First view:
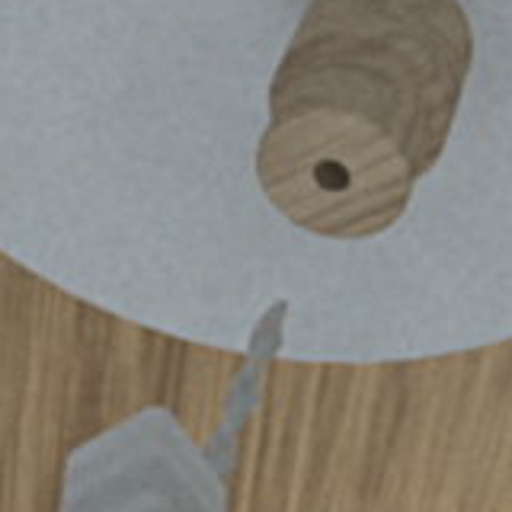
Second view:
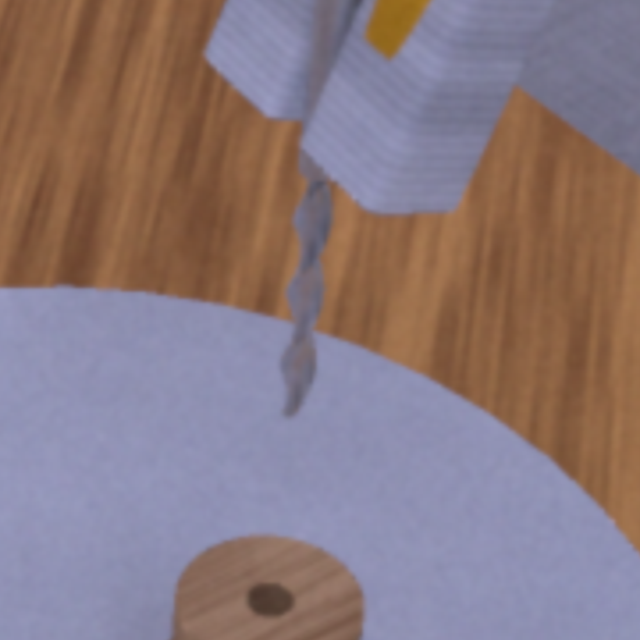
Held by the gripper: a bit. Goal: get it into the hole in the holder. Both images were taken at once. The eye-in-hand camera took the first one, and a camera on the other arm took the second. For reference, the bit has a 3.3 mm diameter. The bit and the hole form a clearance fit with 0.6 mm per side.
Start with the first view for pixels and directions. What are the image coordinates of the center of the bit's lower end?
[278, 310]

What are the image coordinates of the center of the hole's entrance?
[331, 176]

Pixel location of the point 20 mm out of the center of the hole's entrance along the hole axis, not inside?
[287, 284]

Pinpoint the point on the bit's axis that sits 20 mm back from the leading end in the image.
[222, 448]

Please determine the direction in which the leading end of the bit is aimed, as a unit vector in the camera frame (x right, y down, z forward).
[0.30, -0.48, 0.82]

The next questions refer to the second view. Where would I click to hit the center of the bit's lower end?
[293, 406]

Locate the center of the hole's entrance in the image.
[269, 599]

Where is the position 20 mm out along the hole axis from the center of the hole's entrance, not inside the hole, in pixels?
[285, 448]

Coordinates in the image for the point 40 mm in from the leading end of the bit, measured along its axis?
[331, 41]

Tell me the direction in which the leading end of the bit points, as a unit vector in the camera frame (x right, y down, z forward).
[0.02, 0.70, 0.72]

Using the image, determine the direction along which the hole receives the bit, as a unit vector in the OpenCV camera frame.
[0.02, 0.70, 0.72]

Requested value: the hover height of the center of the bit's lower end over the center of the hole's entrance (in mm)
24.7 mm

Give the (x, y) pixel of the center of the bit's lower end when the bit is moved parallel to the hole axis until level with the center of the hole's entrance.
[273, 596]

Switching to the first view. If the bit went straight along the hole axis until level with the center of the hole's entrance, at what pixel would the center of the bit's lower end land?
[334, 173]
